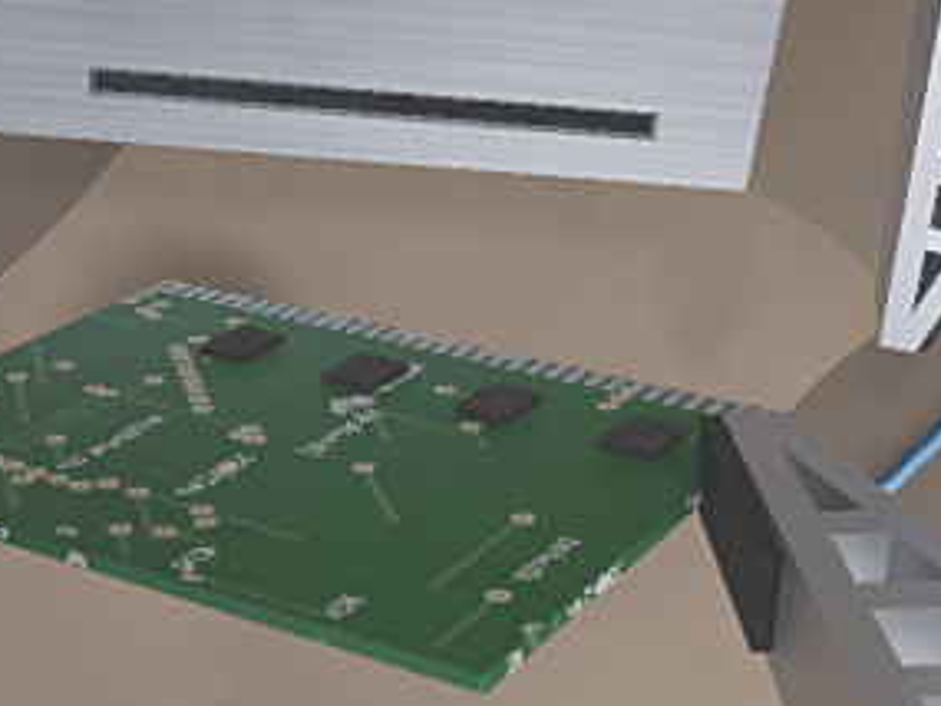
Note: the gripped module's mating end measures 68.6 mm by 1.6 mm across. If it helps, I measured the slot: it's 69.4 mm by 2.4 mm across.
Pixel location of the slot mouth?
(376, 104)
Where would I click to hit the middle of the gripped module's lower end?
(453, 347)
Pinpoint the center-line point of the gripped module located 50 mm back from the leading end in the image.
(136, 533)
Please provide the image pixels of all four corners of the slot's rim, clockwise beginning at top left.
(99, 72), (650, 117), (646, 135), (98, 92)
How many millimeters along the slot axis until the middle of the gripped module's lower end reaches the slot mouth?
61.8 mm
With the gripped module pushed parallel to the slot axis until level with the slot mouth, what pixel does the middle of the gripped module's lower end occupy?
(412, 132)
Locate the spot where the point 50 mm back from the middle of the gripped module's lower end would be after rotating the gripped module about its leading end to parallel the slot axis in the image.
(508, 633)
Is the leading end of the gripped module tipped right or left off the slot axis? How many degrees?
Right, 33.0 degrees
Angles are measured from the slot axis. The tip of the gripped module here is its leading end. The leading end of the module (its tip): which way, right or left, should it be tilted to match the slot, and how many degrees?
Left, 33.0°
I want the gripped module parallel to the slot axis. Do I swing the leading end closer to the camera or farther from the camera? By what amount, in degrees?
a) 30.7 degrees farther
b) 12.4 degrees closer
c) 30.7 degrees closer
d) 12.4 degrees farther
b
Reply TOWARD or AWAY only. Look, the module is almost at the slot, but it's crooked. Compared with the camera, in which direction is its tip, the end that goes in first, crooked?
AWAY
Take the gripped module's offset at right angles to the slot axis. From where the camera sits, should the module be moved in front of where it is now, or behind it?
in front
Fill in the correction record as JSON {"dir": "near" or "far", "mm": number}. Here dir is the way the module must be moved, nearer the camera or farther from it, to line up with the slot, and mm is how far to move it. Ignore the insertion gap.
{"dir": "near", "mm": 4.3}
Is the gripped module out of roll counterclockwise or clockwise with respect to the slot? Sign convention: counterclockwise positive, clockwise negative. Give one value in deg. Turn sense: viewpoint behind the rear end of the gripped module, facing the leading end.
6.6
